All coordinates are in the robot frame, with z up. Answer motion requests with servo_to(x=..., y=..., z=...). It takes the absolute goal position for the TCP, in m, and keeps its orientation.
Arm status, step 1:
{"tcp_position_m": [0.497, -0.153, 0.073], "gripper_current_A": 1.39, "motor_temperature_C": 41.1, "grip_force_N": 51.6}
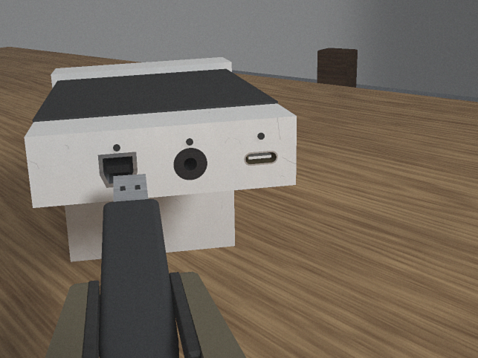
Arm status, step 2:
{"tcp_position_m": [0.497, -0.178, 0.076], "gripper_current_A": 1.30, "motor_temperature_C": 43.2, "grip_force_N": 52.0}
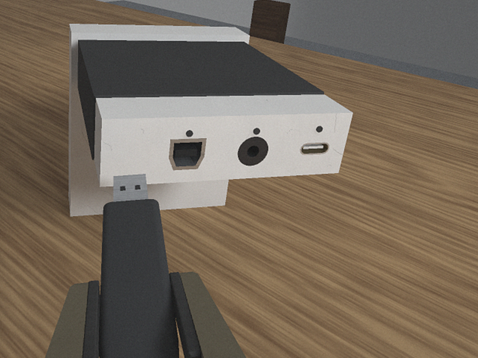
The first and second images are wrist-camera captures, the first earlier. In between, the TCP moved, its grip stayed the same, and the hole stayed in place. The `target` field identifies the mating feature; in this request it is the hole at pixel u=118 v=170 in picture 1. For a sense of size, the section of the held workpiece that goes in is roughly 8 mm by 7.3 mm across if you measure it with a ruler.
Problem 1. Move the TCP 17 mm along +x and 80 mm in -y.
servo_to(x=0.514, y=-0.258, z=0.076)

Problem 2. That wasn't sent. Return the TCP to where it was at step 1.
servo_to(x=0.497, y=-0.153, z=0.073)
